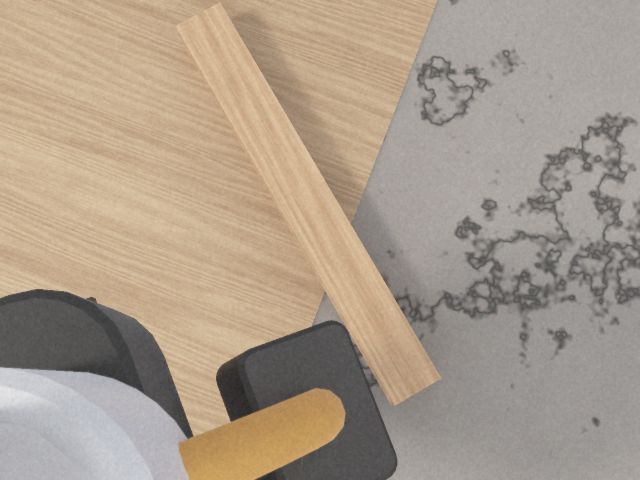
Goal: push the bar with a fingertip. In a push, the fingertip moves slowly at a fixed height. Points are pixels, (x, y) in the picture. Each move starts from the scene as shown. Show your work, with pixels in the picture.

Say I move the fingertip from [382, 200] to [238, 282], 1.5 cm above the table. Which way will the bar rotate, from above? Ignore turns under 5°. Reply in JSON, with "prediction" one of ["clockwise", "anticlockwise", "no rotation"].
Center of mass: [304, 201]
Looking along the push, its line passes 2.0 cm left of the center of mass.
Pushing on the left turns it clockwise.
Answer: {"prediction": "clockwise"}

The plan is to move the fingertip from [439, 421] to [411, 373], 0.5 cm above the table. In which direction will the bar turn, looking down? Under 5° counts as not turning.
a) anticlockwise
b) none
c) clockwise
Center of mass: [304, 201]
Looking along the push, its line passes 0.4 cm right of the center of mass.
That leaves almost no lever to turn it.
Answer: b

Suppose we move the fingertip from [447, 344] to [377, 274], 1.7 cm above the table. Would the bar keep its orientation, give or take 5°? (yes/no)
Center of mass: [304, 201]
Looking along the push, its line passes 0.1 cm left of the center of mass.
That leaves almost no lever to turn it.
Answer: yes

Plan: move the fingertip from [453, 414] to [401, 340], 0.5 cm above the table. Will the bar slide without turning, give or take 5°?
Center of mass: [304, 201]
The line of the push goes through the center of mass.
That leaves almost no lever to turn it.
Answer: Yes

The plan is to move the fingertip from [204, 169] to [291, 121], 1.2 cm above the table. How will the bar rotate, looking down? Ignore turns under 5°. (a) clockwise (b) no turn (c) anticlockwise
Center of mass: [304, 201]
Looking along the push, its line passes 3.9 cm left of the center of mass.
Pushing on the left turns it clockwise.
Answer: a

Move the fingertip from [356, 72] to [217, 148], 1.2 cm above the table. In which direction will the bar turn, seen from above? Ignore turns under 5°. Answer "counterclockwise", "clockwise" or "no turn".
Center of mass: [304, 201]
Looking along the push, its line passes 4.6 cm right of the center of mass.
Pushing on the right turns it counterclockwise.
Answer: counterclockwise

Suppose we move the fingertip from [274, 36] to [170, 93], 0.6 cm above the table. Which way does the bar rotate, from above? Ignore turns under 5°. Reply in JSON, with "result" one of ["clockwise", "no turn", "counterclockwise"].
Center of mass: [304, 201]
Looking along the push, its line passes 8.6 cm right of the center of mass.
Pushing on the right turns it counterclockwise.
Answer: {"result": "counterclockwise"}

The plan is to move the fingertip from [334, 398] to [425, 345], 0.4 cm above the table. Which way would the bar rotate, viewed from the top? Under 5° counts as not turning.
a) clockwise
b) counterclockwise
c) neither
Center of mass: [304, 201]
Looking along the push, its line passes 9.3 cm right of the center of mass.
Pushing on the right turns it counterclockwise.
Answer: b
